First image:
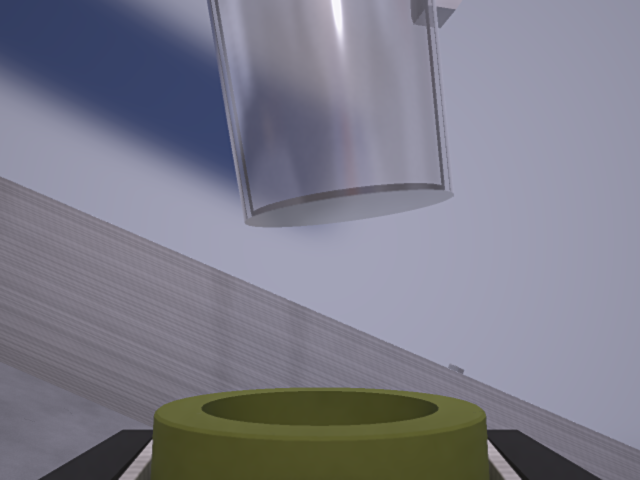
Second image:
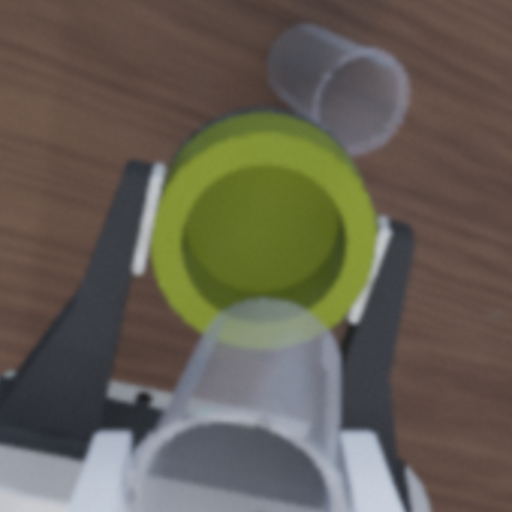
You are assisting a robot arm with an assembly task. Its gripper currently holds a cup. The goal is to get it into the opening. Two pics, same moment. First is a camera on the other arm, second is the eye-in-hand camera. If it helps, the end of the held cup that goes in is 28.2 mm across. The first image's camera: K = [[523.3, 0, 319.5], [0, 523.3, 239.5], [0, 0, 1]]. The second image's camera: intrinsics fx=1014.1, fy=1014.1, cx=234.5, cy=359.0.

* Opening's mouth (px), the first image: [320, 404]
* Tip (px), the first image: [348, 211]
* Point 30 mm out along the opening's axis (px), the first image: [320, 214]
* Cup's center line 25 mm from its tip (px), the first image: [324, 33]
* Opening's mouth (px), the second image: [264, 246]
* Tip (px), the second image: [268, 363]
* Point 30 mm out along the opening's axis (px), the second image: [268, 298]
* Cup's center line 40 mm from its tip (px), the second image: [240, 481]
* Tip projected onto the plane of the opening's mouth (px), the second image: [265, 310]
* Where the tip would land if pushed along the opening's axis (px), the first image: [350, 420]
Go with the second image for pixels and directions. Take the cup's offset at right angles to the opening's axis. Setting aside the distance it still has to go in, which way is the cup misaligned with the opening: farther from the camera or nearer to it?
Farther
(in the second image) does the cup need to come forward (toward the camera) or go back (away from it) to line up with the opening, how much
forward, 15 mm
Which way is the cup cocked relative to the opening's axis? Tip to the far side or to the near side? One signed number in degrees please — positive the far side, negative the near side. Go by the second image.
-3.0
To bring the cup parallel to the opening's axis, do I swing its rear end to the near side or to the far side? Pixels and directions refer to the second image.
Near side
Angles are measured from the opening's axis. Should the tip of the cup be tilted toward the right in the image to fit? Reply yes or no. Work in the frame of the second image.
no
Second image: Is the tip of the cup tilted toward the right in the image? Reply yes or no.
yes
